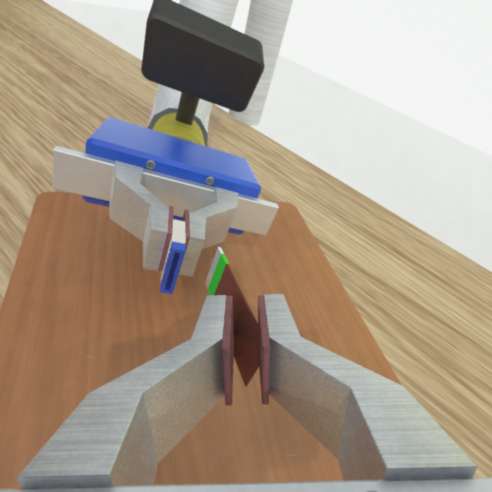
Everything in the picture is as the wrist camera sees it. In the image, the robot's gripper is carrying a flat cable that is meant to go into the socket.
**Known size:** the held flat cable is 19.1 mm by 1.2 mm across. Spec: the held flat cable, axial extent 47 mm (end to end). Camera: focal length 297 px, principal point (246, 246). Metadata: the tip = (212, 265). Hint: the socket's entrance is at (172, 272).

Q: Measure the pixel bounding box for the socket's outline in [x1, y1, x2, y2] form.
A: [164, 252, 180, 290]
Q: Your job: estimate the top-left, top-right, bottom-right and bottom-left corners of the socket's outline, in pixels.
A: (175, 252), (180, 253), (169, 290), (164, 290)
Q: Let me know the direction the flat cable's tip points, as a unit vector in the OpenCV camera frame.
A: [-0.36, -0.60, 0.71]
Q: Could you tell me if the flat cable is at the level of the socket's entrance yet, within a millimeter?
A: Yes
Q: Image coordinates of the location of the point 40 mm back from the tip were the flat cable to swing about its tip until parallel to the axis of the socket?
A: (223, 348)
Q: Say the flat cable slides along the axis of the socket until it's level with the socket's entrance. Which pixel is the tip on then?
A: (212, 265)
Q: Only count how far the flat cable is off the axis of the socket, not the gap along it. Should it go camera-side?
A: No.
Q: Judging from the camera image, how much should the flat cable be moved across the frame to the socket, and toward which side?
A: 16.3 mm toward the left
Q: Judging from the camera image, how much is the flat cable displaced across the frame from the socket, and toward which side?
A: 16.3 mm toward the right
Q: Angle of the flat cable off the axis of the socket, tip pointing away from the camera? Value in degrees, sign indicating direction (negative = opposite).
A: -4.0
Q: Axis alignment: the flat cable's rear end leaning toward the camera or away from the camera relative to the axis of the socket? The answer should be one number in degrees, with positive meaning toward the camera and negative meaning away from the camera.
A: -4.0
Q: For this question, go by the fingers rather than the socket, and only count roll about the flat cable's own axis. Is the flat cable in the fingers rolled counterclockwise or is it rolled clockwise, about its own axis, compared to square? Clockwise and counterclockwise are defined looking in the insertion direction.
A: Clockwise
